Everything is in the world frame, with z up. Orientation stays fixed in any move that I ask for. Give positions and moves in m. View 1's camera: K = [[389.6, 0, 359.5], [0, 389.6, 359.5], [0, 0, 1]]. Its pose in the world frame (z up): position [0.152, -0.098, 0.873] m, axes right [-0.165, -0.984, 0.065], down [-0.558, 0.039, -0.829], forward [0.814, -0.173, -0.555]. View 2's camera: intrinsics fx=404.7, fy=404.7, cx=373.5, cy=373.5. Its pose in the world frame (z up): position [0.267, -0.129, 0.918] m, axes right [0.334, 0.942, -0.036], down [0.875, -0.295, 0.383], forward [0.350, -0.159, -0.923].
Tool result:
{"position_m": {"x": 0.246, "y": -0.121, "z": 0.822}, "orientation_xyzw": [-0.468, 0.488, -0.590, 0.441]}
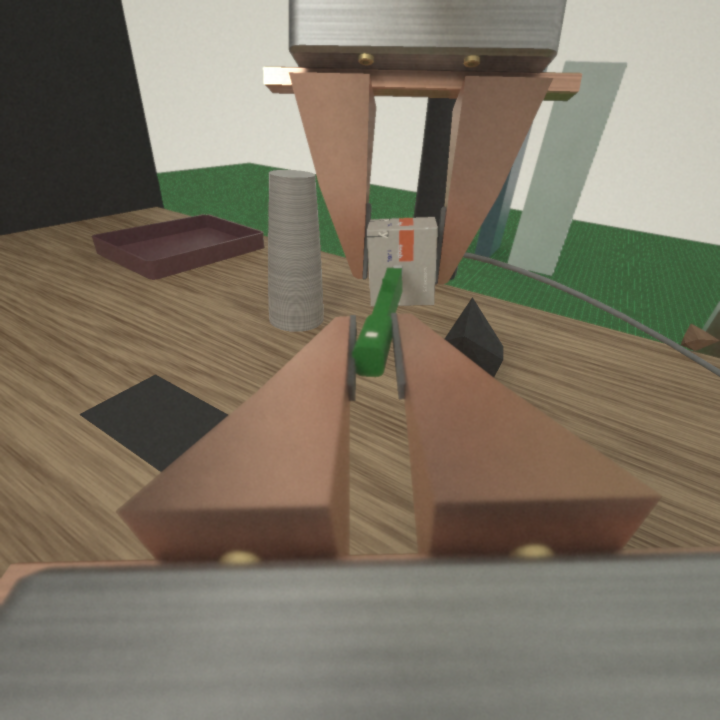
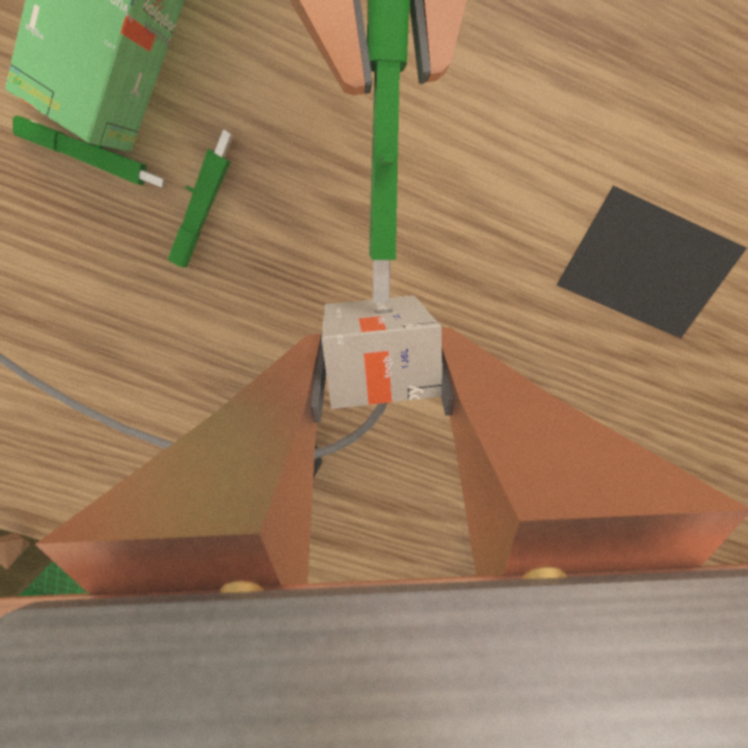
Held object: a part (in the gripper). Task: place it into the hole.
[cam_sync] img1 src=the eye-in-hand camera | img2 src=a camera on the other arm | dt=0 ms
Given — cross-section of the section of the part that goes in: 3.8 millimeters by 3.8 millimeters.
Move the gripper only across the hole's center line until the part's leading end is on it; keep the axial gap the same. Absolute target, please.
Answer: {"x": 0.246, "y": -0.121, "z": 0.820}
